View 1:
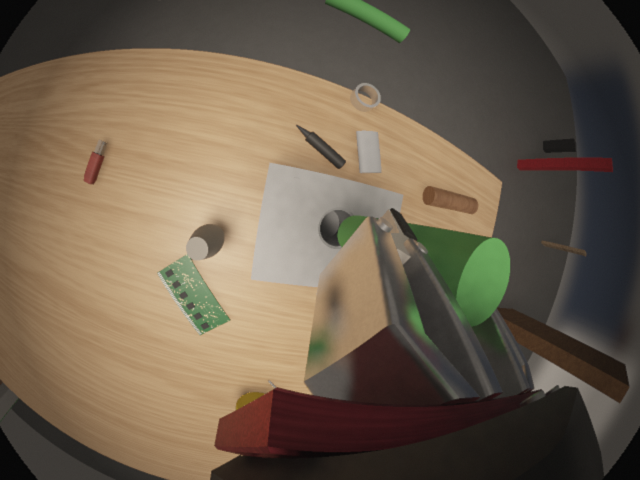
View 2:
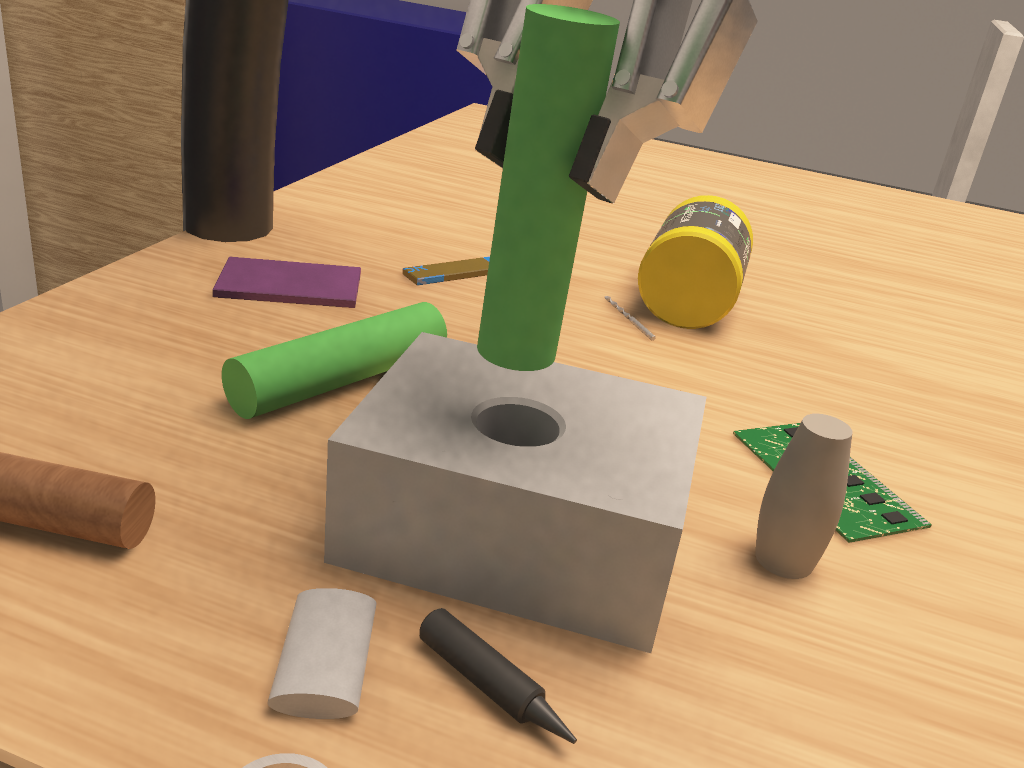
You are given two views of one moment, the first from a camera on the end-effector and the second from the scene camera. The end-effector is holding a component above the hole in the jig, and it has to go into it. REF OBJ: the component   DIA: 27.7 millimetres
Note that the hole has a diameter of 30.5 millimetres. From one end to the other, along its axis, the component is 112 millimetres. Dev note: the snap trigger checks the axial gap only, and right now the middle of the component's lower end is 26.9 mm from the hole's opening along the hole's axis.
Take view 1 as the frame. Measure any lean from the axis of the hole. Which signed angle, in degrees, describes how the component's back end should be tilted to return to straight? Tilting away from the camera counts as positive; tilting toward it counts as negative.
+2°
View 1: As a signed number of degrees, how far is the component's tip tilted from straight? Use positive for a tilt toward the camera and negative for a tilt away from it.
-2°
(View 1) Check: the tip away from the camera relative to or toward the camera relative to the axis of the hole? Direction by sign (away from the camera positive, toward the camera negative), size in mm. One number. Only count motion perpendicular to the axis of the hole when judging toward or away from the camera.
4
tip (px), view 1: (356, 234)
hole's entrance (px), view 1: (338, 228)
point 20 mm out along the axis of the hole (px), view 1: (347, 231)
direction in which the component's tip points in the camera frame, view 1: [-0.21, -0.15, 0.97]
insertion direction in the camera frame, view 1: [-0.24, -0.17, 0.96]
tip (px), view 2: (516, 351)
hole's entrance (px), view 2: (518, 420)
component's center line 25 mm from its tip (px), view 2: (527, 286)
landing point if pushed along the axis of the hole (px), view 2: (507, 417)
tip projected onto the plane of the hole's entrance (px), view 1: (343, 229)
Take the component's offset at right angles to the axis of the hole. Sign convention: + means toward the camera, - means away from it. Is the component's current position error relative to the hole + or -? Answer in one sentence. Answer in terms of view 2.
The error is -.
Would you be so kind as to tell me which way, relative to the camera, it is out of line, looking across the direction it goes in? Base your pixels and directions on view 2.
Away from the camera
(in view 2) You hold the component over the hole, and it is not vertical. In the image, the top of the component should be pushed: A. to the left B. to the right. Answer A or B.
A
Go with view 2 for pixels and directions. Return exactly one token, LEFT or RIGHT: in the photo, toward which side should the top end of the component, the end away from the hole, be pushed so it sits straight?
LEFT
